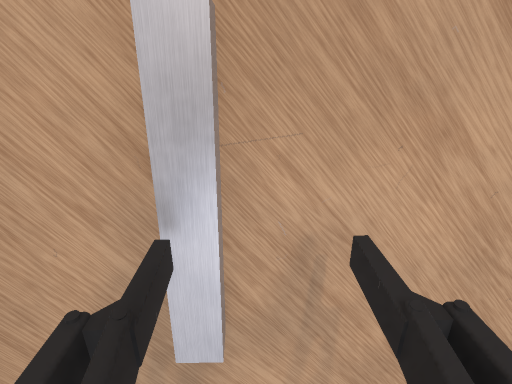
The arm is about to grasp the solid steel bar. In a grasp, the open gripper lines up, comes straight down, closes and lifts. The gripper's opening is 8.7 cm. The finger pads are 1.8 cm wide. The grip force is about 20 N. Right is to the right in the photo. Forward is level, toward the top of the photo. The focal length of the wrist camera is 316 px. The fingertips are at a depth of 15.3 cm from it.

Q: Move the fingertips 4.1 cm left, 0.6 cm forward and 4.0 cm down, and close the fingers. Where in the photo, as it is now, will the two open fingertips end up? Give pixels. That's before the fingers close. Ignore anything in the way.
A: (113, 208) and (262, 205)

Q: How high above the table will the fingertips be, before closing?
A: 0.9 cm

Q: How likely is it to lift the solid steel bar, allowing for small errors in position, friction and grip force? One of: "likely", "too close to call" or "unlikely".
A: likely

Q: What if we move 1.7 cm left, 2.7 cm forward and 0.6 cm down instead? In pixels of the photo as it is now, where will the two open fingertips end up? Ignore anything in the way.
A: (131, 200) and (318, 196)

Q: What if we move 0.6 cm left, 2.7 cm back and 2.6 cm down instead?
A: (175, 267) and (321, 264)

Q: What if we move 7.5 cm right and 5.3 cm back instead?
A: (317, 331) and (470, 326)

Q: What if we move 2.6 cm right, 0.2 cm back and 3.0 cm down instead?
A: (228, 227) and (379, 224)
